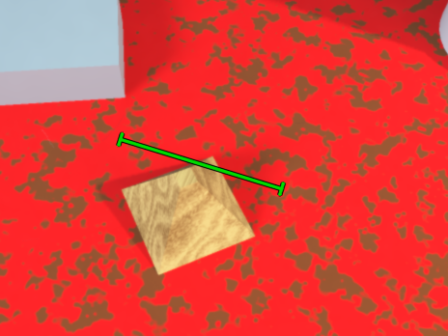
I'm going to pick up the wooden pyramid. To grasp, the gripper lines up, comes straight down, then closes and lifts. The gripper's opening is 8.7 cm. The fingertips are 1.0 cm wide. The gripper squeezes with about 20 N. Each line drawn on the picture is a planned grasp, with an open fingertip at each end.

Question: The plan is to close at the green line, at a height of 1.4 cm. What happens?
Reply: It slips out of the fingers as they lift.
